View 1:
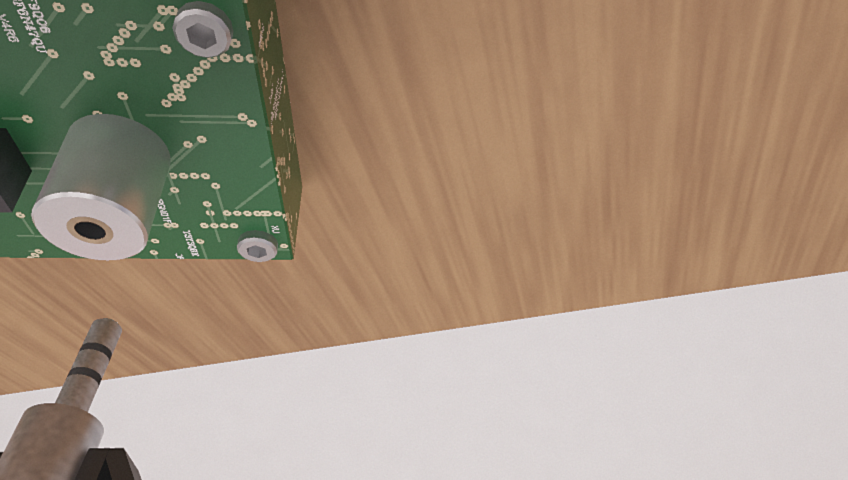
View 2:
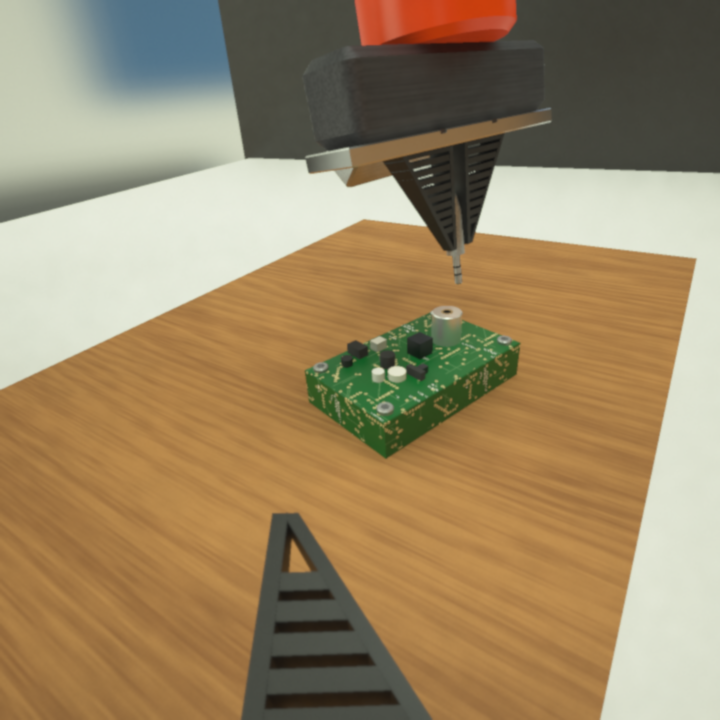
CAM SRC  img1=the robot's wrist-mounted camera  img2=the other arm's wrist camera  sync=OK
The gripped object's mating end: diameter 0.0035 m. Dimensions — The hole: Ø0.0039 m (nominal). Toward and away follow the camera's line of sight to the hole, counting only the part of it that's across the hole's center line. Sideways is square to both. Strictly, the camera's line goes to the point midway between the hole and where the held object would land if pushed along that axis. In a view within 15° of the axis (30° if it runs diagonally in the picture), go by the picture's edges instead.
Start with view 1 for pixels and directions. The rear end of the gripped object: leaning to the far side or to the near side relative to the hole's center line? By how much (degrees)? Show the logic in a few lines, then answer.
If it were straight, the gripped object would be seen about 62° from end-on
It's seen about 54° from end-on
Its rear end leans 62 - 54 = 8° to the near side, so its tip points to the far side
Final answer: Near side, 8°

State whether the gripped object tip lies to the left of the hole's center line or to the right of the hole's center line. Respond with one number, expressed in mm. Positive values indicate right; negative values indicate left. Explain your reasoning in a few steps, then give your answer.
Tip at (108,324), hole at (90,230)
Gap along the axis ≈ 13.2 mm
Pushed straight in, it lands at (135,239)
Its miss has a component of 45.7 px right
Scale that way ≈ 8.19 px/mm
Offset = 45.7 / 8.19 = 5.6 mm
Final answer: 5.6
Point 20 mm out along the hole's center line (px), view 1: (39,367)
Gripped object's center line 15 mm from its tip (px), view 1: (60,433)
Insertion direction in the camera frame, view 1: [-0.02, -0.79, 0.62]
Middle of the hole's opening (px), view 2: (447,311)
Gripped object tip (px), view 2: (458,283)
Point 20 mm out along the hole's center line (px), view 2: (448,271)
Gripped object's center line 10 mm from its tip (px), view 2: (456,262)
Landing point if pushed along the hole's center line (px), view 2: (457,309)
